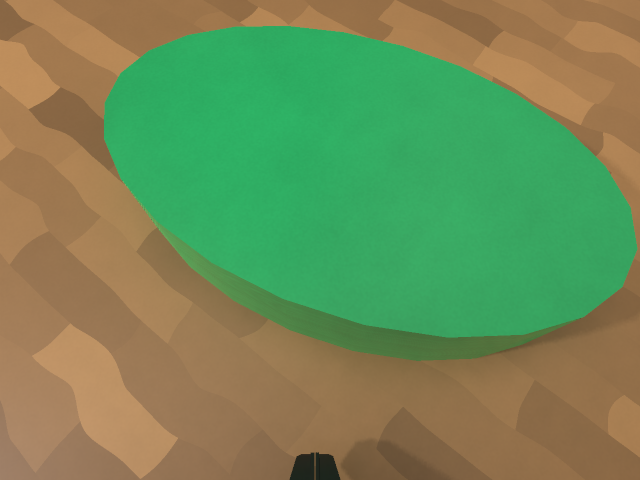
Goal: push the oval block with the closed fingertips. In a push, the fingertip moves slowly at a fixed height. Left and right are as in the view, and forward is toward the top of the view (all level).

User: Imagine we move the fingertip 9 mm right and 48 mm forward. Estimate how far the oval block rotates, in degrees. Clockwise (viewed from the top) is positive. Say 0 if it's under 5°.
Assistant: 0

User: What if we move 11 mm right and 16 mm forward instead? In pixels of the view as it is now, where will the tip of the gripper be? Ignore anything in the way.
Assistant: (359, 391)

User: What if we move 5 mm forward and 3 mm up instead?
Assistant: (315, 437)
